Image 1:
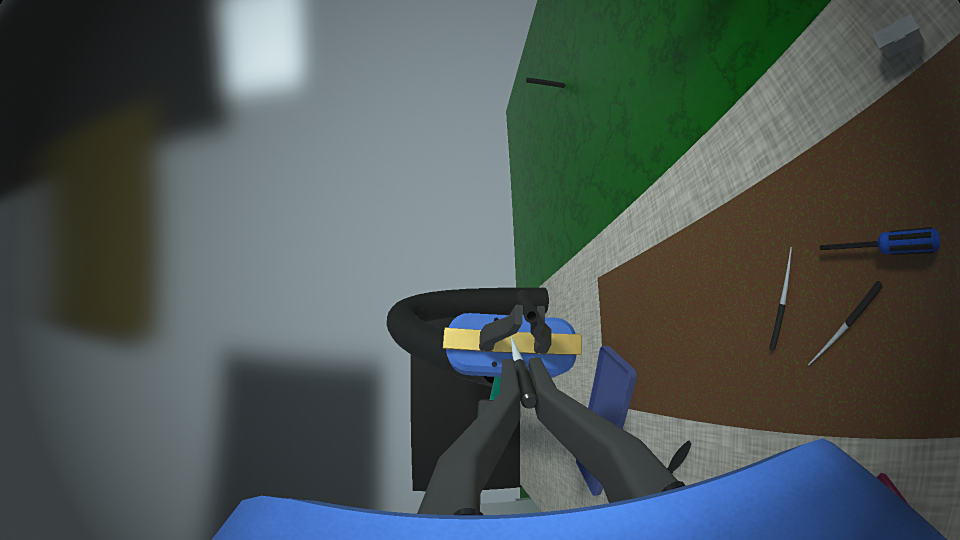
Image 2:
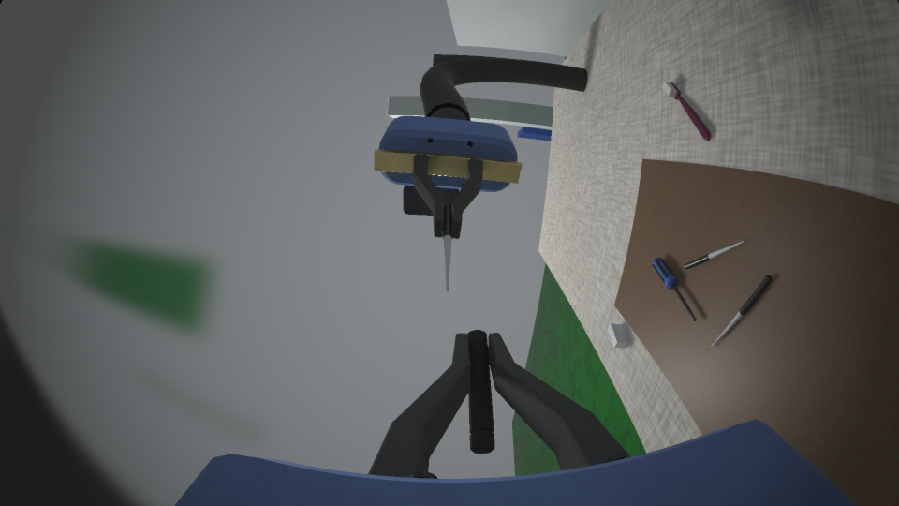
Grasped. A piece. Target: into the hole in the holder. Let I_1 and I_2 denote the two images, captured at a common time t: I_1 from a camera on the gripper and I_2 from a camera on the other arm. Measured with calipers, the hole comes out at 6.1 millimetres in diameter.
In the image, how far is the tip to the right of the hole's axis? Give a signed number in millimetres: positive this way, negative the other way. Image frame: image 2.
-14
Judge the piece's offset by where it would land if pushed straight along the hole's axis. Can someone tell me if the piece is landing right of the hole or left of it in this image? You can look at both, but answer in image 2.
It's landing left of it.
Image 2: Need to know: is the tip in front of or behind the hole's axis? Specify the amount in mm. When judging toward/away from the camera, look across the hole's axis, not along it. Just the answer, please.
8 mm in front
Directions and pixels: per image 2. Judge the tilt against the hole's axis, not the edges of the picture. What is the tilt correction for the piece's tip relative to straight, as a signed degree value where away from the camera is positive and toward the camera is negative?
+5°
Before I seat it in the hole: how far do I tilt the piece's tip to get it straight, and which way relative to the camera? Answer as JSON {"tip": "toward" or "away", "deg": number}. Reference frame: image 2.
{"tip": "away", "deg": 5}
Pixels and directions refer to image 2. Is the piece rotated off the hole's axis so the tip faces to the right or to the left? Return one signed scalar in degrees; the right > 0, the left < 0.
0
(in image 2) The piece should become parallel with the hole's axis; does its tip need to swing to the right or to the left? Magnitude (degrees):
0 deg
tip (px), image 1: (511, 337)
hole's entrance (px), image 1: (531, 315)
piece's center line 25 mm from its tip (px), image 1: (515, 350)
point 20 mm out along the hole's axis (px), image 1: (536, 325)
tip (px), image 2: (447, 290)
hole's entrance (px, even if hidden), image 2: (476, 335)
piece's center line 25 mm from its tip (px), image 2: (447, 259)
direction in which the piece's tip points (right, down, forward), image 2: [0.00, 0.61, -0.79]
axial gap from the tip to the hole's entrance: 22 mm
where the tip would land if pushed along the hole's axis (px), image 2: (447, 326)
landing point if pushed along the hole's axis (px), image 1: (509, 326)
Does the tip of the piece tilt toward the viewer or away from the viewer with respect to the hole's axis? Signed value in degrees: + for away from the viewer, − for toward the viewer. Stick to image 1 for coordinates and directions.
5
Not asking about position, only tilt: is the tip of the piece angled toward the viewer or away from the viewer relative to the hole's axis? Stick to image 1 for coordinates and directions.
away
